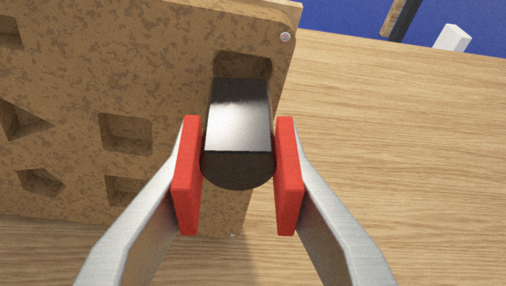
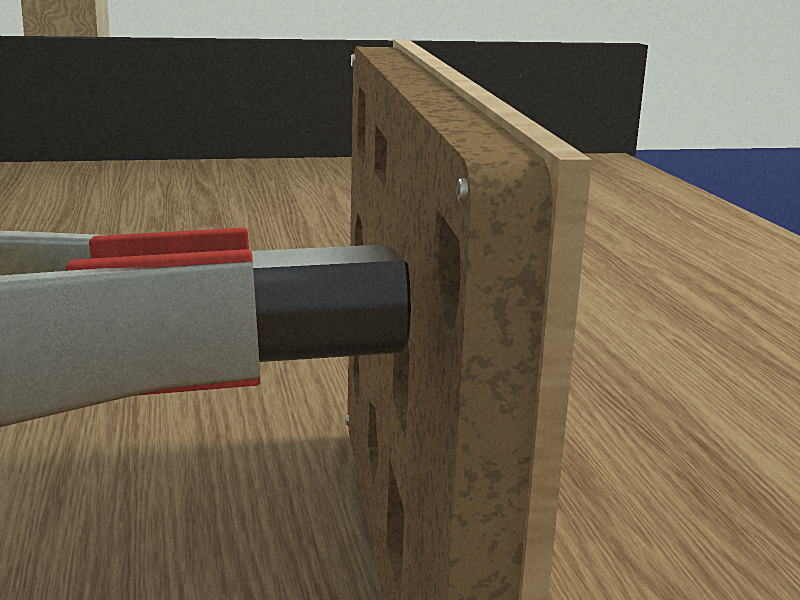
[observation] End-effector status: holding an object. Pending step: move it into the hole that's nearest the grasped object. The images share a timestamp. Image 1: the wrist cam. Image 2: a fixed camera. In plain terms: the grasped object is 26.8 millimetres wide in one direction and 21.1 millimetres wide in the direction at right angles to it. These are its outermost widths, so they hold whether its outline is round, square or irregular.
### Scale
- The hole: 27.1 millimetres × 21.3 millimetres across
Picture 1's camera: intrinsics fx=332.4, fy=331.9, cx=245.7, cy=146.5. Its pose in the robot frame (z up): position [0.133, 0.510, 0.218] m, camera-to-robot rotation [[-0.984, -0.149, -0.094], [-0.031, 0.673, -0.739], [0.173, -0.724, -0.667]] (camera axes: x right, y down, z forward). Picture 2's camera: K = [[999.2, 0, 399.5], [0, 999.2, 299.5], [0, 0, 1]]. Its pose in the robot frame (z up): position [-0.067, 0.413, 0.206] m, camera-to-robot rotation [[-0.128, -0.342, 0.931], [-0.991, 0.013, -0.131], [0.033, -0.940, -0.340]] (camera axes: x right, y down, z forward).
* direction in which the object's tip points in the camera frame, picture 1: [0.00, -0.70, 0.71]
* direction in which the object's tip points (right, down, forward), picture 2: [0.99, -0.06, 0.15]

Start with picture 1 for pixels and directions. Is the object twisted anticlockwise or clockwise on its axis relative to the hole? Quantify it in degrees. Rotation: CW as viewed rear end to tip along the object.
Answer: 9° anticlockwise

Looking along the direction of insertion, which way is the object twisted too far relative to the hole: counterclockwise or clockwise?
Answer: counterclockwise

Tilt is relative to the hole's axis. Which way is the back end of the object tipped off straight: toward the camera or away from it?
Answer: The back end is tipped away from the camera.

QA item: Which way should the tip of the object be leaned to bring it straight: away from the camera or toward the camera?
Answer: The tip should be leaned 2° away from the camera.
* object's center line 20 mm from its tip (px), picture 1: [239, 121]
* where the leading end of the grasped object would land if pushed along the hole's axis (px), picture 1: [240, 80]
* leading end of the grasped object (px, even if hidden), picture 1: [239, 92]
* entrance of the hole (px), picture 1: [242, 71]
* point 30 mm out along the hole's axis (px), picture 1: [240, 111]
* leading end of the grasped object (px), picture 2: [400, 288]

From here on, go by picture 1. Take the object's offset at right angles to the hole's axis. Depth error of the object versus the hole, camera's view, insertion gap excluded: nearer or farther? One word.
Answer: farther
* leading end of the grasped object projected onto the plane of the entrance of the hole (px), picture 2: [444, 287]
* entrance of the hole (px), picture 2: [445, 264]
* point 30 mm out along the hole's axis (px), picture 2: [300, 266]

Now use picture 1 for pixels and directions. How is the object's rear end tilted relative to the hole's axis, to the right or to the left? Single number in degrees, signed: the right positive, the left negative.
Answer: 1

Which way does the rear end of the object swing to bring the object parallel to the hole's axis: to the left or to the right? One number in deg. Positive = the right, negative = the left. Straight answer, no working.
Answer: -1
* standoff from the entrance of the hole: 0.0094 m
